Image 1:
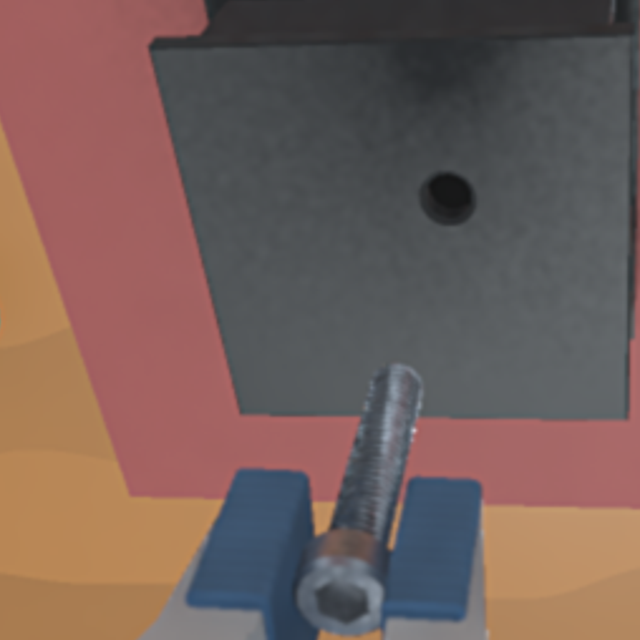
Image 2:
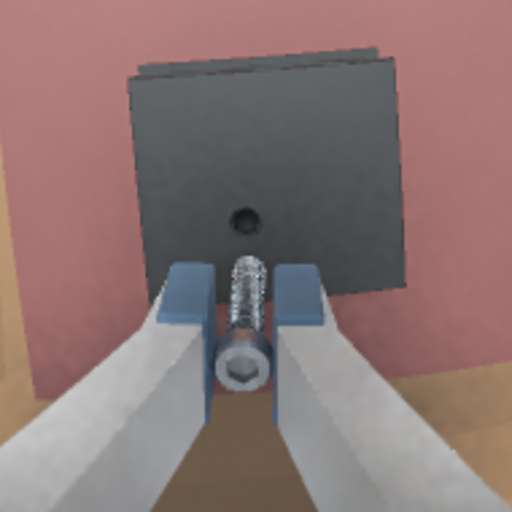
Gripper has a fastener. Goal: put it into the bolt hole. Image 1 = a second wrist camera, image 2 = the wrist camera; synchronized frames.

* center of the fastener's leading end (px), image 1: (397, 385)
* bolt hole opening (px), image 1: (447, 198)
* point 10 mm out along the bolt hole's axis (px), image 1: (436, 233)
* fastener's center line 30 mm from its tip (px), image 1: (356, 545)
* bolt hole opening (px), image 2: (246, 222)
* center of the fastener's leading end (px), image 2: (249, 269)
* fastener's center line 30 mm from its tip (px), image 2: (244, 343)
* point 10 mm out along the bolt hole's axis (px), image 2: (247, 235)
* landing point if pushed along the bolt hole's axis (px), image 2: (245, 210)
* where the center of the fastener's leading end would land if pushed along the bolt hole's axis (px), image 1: (449, 219)
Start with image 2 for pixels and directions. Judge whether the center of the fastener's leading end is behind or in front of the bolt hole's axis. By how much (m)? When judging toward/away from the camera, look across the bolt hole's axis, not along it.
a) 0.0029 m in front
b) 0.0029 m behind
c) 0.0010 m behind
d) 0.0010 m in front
a
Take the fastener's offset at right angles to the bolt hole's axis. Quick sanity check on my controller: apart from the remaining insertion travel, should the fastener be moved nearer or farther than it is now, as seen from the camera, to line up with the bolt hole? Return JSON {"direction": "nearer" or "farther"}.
{"direction": "farther"}
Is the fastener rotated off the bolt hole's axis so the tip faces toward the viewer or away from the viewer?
toward
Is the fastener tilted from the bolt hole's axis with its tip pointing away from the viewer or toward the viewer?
toward
